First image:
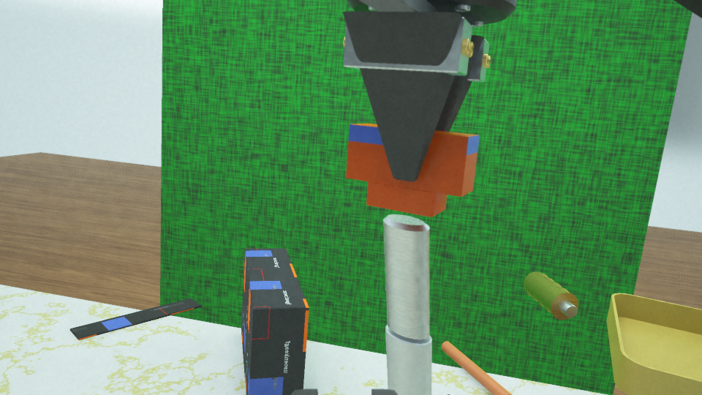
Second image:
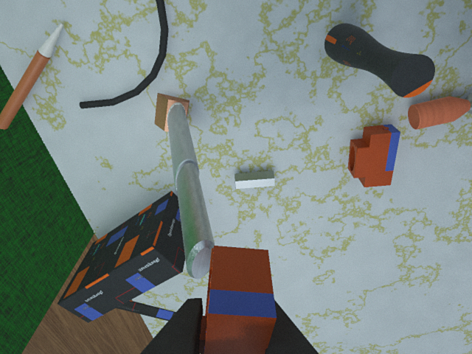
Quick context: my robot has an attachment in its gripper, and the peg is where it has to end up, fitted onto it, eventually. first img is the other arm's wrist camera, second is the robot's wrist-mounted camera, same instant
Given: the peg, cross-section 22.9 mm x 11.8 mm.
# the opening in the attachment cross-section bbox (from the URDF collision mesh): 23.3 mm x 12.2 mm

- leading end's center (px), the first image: (405, 207)
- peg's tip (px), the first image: (405, 219)
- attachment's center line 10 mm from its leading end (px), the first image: (408, 183)
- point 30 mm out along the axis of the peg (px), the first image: (404, 155)
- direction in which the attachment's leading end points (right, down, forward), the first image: [-0.07, 0.98, 0.20]
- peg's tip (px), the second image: (201, 263)
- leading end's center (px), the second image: (232, 276)
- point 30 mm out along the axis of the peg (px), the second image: (214, 336)
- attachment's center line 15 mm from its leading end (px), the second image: (232, 312)
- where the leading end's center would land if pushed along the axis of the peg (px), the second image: (226, 253)
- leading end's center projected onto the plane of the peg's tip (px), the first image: (406, 230)

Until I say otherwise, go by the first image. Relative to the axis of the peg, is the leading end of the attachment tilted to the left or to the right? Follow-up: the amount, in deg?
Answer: 6° left

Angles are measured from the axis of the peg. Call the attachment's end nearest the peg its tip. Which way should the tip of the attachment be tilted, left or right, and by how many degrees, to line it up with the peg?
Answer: Right, 6 degrees

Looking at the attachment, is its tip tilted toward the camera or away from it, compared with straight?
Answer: toward

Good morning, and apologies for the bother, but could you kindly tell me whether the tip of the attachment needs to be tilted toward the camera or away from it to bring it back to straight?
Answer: Away

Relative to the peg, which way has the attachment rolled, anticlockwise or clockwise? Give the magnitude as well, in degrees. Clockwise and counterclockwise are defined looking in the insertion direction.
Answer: 7° anticlockwise

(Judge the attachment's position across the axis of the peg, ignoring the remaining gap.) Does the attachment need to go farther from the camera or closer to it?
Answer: Farther from the camera, by 11 mm.

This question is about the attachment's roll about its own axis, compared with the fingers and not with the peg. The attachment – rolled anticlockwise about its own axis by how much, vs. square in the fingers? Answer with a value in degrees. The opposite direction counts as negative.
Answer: -6

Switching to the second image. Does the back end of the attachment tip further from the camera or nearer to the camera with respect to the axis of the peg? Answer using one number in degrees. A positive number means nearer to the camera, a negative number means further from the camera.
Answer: 4

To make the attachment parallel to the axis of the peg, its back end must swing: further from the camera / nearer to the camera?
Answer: further
